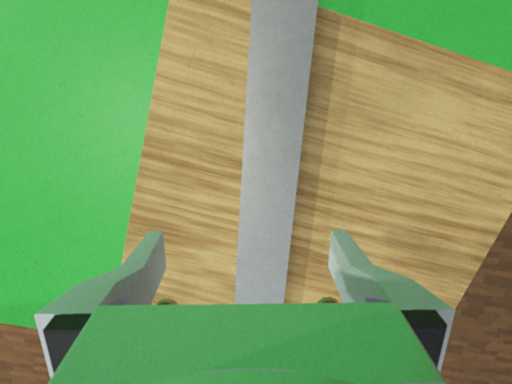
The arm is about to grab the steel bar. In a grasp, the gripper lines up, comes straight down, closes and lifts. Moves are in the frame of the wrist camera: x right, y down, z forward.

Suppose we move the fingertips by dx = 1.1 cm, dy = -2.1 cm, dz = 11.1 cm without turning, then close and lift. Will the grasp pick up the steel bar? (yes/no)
yes

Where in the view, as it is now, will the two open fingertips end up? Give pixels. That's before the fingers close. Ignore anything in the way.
(222, 192) and (311, 192)
